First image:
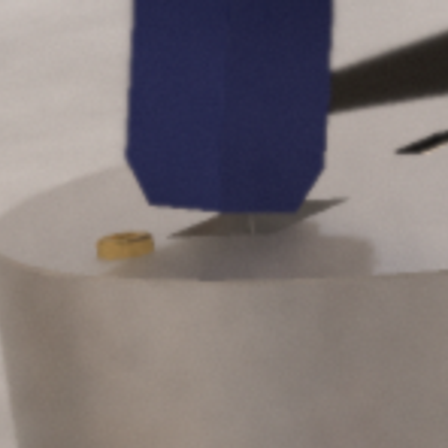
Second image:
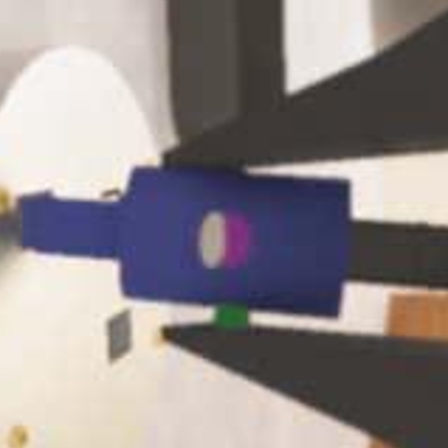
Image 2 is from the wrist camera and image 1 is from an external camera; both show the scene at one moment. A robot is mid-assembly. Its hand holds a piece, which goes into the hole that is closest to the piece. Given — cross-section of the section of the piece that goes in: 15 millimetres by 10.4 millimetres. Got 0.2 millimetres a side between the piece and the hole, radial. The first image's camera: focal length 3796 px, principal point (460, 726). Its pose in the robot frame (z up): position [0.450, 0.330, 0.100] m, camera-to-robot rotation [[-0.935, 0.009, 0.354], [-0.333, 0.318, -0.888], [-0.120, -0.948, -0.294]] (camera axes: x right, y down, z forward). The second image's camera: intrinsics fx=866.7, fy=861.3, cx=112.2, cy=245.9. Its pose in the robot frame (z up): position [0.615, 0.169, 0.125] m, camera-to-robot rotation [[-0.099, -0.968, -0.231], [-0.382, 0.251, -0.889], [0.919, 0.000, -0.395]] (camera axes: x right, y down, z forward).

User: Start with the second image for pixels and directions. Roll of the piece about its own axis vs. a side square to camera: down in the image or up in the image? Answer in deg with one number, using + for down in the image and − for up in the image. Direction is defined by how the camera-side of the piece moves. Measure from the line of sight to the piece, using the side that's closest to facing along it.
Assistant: 0.4
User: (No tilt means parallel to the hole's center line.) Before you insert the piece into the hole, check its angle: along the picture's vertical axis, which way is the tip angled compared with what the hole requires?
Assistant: Up
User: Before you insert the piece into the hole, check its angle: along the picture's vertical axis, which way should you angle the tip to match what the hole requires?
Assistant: Down
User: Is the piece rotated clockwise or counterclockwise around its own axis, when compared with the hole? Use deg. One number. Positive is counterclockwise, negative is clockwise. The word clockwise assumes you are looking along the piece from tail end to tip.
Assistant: -8.6
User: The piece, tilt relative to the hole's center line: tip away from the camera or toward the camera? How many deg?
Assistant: 11.8 degrees toward
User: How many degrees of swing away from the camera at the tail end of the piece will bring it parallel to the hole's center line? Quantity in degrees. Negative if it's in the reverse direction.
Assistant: -11.8
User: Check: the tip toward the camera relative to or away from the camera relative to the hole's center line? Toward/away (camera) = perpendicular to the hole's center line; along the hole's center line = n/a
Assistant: Toward
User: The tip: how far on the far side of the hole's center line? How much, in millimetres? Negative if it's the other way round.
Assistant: -6.2
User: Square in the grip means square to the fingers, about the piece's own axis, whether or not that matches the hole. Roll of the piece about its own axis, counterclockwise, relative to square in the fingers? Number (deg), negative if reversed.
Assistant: 0.5
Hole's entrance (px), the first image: (259, 217)
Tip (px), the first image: (223, 209)
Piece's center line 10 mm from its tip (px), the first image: (229, 92)
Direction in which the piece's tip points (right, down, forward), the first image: [-0.07, 0.98, 0.17]
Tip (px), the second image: (30, 224)
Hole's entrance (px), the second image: (37, 219)
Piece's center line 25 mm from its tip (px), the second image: (166, 235)
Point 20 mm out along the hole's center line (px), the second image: (134, 218)
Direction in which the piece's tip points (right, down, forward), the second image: [-0.98, -0.08, 0.19]
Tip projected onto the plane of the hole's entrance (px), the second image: (21, 224)
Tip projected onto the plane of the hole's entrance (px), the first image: (226, 232)
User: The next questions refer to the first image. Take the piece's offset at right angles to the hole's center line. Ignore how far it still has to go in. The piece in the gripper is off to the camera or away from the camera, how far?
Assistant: To the camera, 5.5 mm.
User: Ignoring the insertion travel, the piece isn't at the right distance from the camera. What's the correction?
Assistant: Move it farther from the camera.
